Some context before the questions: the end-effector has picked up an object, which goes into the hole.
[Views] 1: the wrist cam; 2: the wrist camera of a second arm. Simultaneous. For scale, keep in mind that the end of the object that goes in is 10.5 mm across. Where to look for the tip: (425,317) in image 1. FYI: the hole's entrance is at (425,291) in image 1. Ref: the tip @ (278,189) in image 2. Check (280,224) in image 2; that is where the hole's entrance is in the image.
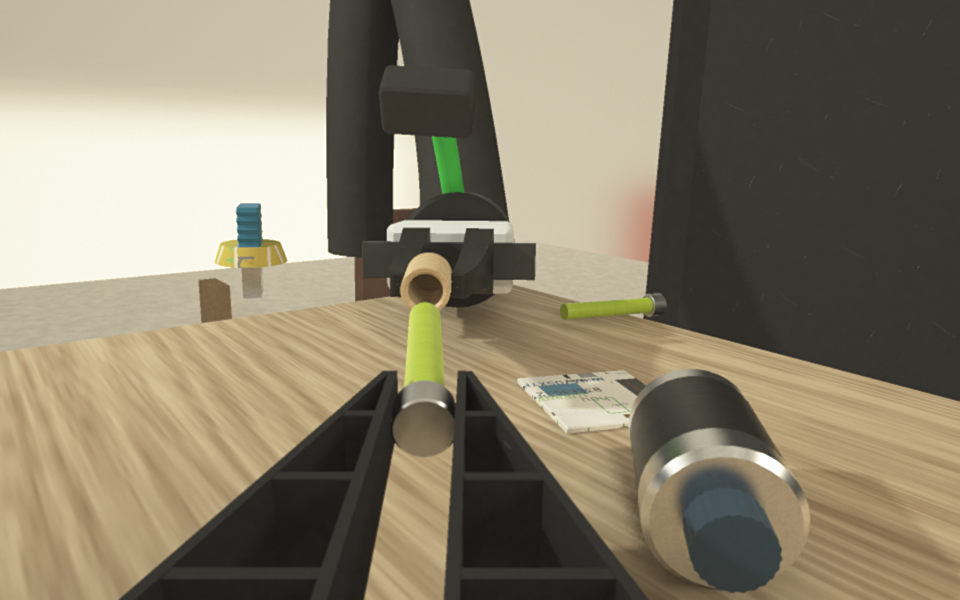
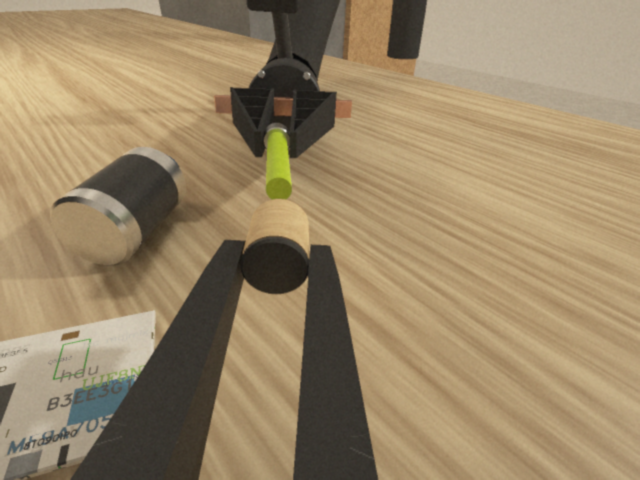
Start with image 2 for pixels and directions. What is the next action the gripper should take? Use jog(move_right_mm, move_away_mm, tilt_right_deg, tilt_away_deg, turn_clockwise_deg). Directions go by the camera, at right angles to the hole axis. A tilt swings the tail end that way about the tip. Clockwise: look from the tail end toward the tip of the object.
jog(1.9, -0.4, 4, 0, 0)

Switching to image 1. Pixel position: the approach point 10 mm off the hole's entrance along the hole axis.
(423,299)

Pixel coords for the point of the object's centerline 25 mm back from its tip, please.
(424,345)

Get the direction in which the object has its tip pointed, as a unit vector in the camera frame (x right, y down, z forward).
[-0.08, -0.31, 0.95]

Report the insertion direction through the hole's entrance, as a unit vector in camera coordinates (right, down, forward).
[-0.01, -0.31, 0.95]

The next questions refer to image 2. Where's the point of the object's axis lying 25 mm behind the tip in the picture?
(278,167)

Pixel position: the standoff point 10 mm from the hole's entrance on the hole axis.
(281,210)

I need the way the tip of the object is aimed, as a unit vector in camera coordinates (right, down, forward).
[0.11, 0.53, -0.84]

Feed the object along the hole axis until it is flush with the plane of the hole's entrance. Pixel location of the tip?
(274,224)

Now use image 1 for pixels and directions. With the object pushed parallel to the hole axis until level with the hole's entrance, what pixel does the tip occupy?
(430,291)

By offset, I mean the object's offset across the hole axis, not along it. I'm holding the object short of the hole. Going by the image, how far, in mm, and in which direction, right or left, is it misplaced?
1.9 mm, right

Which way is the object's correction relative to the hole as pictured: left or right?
Left
